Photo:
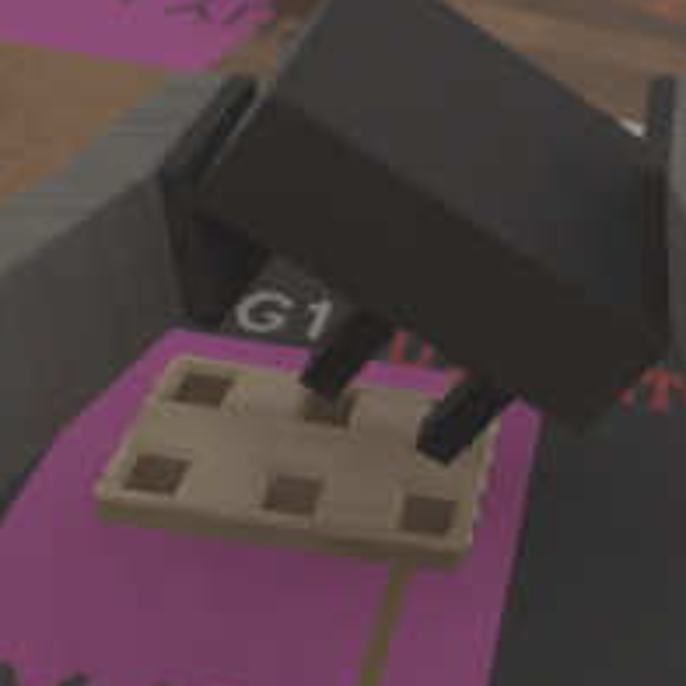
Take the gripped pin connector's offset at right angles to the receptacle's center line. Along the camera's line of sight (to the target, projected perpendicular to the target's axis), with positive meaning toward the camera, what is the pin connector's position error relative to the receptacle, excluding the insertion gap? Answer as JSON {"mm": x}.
{"mm": -4.1}
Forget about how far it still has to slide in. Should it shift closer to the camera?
Yes
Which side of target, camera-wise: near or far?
Far.
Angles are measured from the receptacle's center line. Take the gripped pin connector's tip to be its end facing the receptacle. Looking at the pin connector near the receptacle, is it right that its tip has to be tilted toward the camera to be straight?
Yes
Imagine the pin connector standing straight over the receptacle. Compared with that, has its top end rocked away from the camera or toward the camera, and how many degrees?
Toward the camera, 12 degrees.
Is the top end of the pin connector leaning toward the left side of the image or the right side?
Right side
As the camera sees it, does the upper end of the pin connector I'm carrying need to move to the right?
No
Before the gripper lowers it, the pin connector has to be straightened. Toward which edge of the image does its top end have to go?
Left
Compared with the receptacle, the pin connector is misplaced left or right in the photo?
Right
